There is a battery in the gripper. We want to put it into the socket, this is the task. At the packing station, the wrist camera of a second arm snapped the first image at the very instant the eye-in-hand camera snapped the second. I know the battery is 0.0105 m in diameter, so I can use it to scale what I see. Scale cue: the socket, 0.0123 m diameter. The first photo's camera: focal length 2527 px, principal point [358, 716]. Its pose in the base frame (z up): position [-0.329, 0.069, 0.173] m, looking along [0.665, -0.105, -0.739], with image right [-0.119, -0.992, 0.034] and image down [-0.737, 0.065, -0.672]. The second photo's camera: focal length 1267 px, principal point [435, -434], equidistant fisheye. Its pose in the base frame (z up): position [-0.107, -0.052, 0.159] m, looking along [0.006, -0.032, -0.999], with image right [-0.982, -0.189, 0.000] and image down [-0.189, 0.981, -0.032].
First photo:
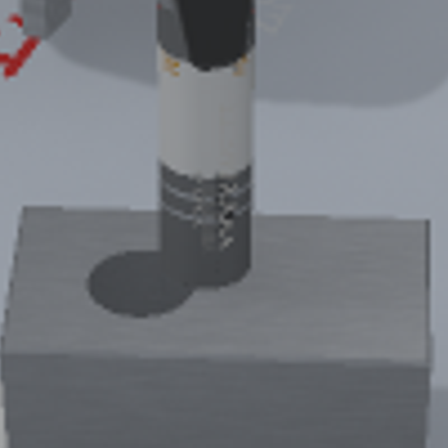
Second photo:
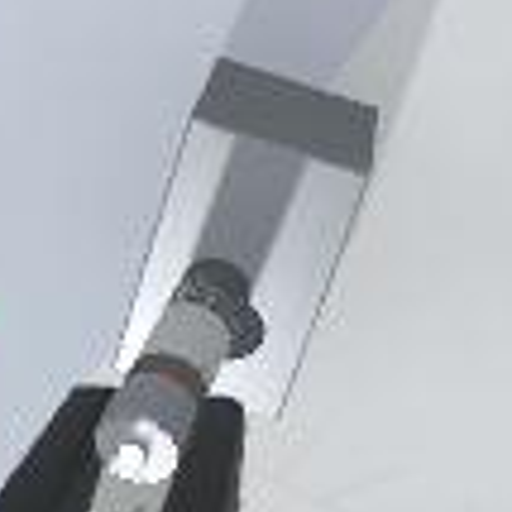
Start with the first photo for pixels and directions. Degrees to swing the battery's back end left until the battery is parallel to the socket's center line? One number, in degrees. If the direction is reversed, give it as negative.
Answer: 1

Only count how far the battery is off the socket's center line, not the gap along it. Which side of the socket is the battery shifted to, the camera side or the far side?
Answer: The far side, 2.4 mm.

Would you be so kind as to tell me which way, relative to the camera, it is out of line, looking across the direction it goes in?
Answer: Away from the camera

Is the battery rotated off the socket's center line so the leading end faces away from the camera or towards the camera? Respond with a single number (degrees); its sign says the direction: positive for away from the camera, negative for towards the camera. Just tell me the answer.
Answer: -4
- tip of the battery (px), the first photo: [205, 265]
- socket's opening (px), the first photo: [141, 283]
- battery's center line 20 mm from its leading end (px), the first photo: [206, 111]
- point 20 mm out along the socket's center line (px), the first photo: [135, 136]
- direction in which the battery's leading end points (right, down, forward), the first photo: [-0.04, 0.73, 0.69]
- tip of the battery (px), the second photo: [217, 287]
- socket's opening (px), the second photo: [224, 328]
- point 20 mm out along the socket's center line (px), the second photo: [202, 401]
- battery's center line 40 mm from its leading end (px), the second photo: [143, 432]
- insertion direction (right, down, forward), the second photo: [0.00, 0.03, 1.00]
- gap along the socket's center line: 0.5 mm
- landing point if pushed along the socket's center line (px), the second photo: [217, 285]
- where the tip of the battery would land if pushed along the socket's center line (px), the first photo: [205, 269]
